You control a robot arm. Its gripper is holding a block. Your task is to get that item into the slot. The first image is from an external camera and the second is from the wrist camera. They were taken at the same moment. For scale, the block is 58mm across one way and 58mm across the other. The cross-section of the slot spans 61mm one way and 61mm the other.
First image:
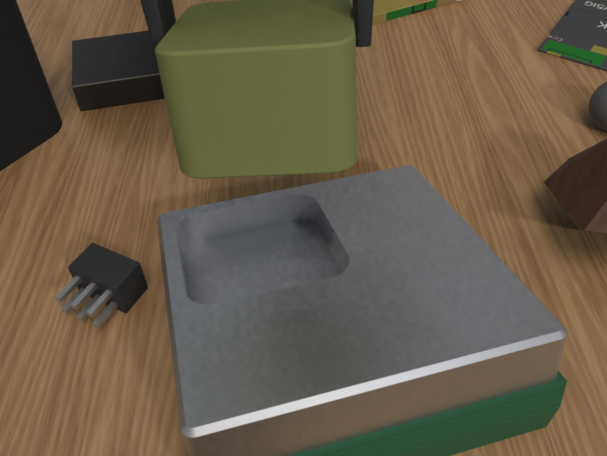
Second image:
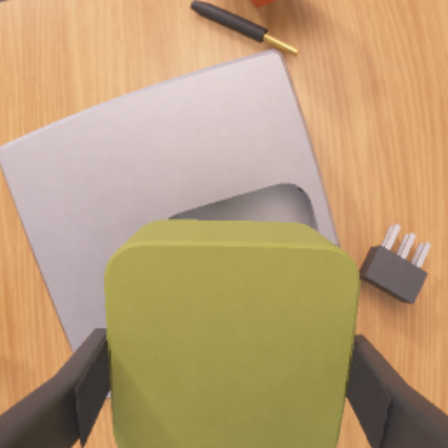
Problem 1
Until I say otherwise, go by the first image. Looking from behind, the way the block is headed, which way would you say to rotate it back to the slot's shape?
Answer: Counterclockwise.

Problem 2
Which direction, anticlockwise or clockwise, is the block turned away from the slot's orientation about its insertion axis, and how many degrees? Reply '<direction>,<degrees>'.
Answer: clockwise,17

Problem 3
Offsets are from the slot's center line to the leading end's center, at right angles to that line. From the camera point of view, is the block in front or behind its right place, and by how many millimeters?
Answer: Behind, 1.7 mm

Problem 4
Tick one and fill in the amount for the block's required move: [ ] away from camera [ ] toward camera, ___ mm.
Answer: Toward camera, 1.7 mm

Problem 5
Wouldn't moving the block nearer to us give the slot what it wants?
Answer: Yes

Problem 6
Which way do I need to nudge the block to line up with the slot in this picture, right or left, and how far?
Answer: Left, 10.5 mm
